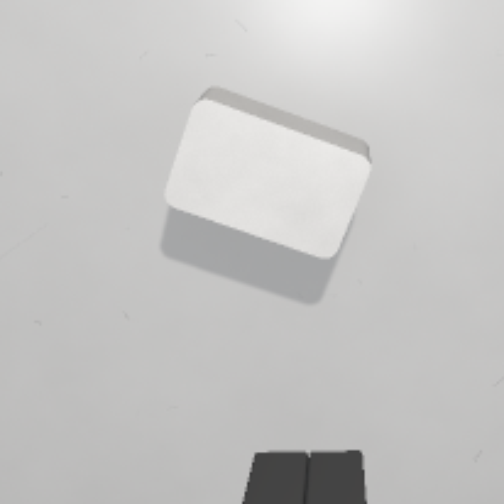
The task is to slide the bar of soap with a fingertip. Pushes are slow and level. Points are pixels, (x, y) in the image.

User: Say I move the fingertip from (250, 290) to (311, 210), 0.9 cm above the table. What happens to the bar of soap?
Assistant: It slides, and turns counterclockwise by about 25° (seen from above).
